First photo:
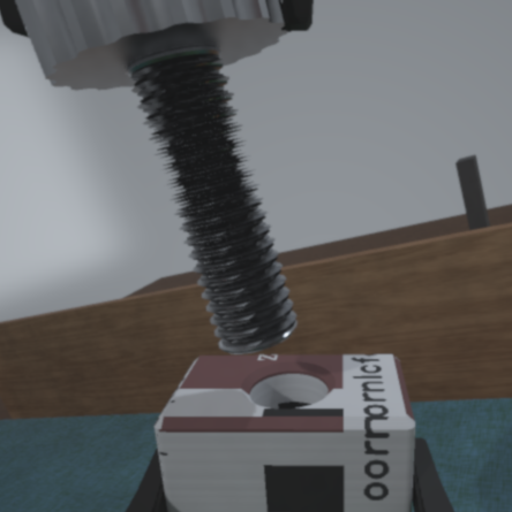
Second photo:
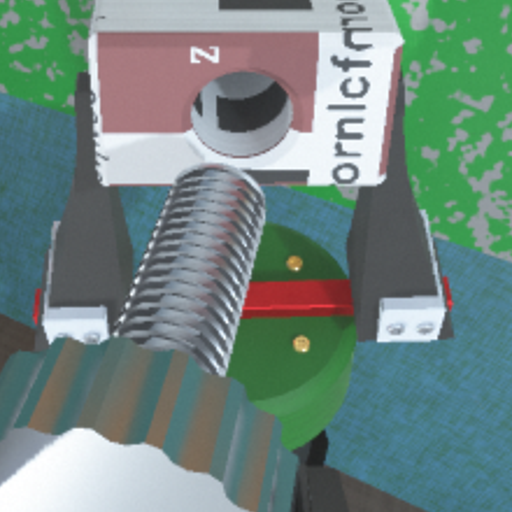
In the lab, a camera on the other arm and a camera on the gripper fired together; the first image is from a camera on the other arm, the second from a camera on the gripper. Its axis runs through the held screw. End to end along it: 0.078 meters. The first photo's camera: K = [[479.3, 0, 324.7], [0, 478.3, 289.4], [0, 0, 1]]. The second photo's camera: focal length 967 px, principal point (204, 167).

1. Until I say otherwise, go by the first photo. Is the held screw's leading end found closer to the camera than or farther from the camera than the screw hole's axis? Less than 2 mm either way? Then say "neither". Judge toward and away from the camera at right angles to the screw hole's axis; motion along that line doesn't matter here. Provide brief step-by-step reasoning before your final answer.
The first photo: tip at (259, 336), screw hole at (288, 383)
The second photo: tip at (218, 201), screw hole at (242, 121)
Let g be the gap along the axis, d the offset away from the first photo's camera, and s the offset to the right in the first photo
s ≈ -6.6 mm
In the first photo it looks 11.7 mm out along the axis: 0.87 g + 0.49 d + 0.01 s = 11.7
In the second photo it looks 15.2 mm out along the axis: 0.53 g - 0.85 d - 0.05 s = 15.2
Solving: g = 17.3 mm, d = -6.7 mm
=> closer
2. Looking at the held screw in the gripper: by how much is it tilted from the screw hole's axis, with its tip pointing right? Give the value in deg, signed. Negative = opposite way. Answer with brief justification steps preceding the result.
Tip at (259, 336)
50 mm back along its center line: (193, 123)
If it were straight, that would be at (244, 116)
The difference has a component of 51.5 px left
At about 4.85 px/mm, that's 51.5 / 4.85 = 10.6 mm
Its rear end leans asin(10.6 / 50) = 12° that way, so its tip points right
=> 12
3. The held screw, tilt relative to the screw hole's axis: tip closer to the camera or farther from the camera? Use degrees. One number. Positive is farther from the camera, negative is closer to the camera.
-2
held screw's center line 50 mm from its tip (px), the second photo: (156, 391)
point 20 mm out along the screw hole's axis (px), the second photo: (247, 177)
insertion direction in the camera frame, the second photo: [-0.01, -0.57, 0.82]
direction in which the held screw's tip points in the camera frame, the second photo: [0.20, -0.56, 0.81]
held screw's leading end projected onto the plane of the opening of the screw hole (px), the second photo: (215, 152)
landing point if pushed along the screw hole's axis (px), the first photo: (264, 398)
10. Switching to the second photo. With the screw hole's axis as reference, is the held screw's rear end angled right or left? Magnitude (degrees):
left, 12 degrees
